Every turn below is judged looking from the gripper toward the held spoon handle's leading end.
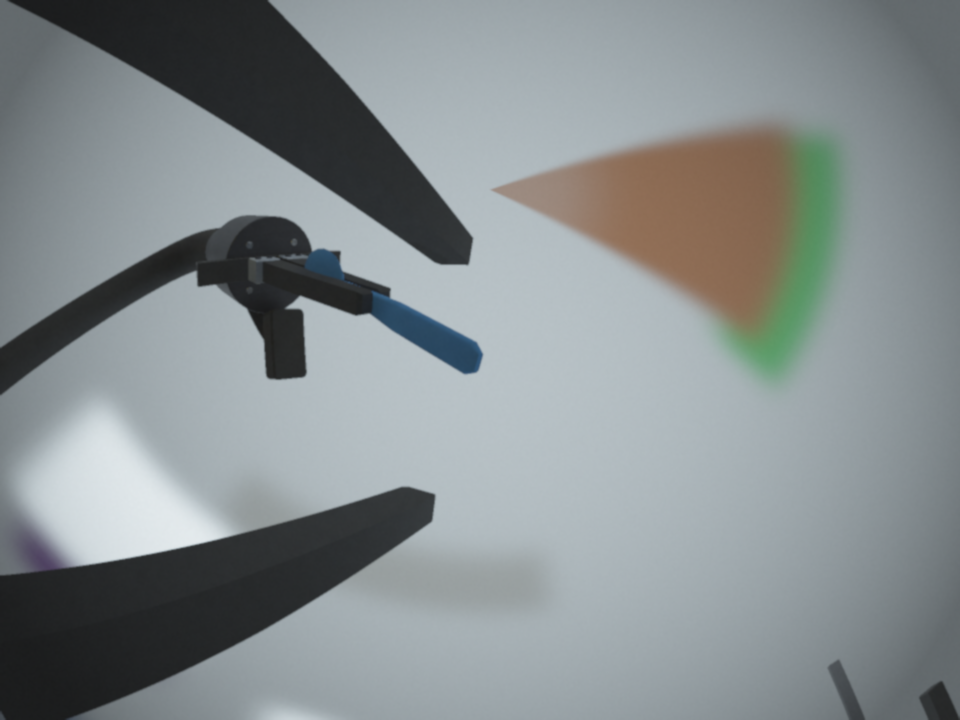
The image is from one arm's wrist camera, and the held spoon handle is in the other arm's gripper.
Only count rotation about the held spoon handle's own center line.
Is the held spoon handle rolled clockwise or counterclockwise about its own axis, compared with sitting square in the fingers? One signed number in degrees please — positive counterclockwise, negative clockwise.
5
